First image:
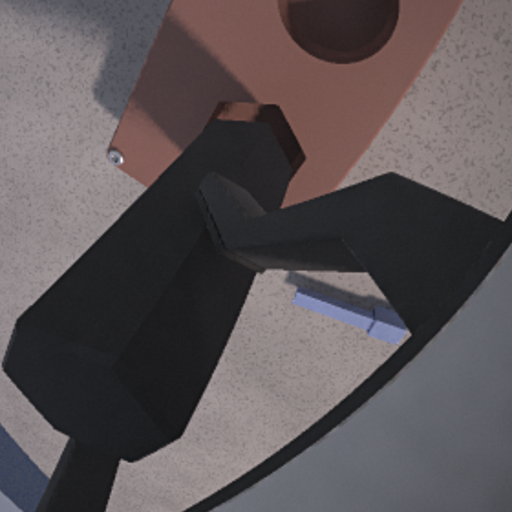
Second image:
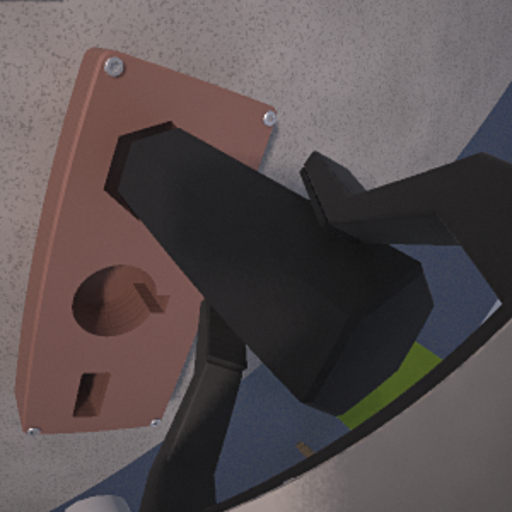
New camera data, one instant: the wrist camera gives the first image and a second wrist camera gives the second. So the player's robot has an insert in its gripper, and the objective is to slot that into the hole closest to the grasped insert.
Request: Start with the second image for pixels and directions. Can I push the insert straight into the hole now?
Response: Not yet. Move the insert 2 mm toward the bottom of the picture. Then slide it straight in.
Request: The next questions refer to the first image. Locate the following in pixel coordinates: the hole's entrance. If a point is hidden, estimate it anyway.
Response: (248, 152)
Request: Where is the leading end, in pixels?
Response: (241, 163)
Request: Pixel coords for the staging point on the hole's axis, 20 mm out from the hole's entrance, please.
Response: (234, 176)
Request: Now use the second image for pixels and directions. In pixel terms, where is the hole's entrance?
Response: (154, 172)
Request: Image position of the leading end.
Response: (162, 173)
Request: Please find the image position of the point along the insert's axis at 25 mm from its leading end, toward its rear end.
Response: (192, 199)
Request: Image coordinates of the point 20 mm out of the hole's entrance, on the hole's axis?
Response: (175, 191)
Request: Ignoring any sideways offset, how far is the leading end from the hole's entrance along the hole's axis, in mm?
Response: 7 mm
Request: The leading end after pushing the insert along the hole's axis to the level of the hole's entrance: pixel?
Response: (156, 167)
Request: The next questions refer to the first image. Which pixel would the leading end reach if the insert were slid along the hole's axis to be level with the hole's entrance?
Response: (246, 156)
